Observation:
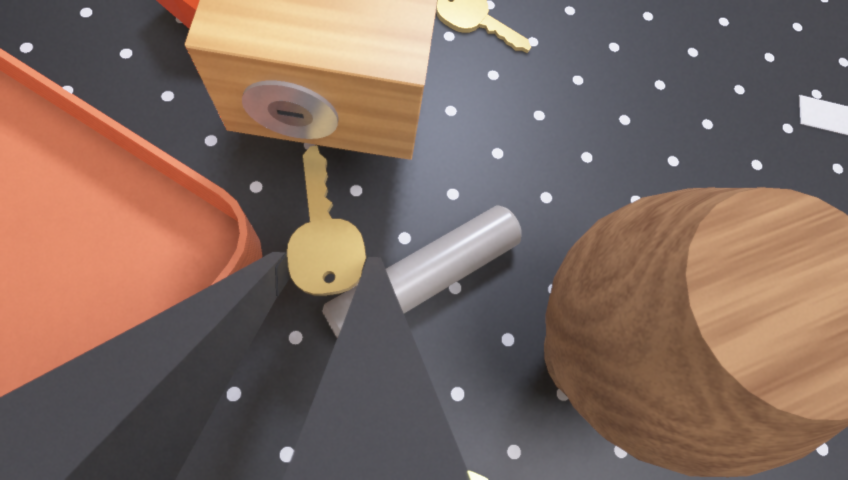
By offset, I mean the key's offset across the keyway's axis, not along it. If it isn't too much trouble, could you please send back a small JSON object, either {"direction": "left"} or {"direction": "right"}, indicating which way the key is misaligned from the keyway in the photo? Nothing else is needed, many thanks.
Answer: {"direction": "right"}
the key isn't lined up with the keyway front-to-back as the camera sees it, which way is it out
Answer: back, away from the camera
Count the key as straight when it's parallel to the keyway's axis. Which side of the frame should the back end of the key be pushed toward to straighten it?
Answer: Left
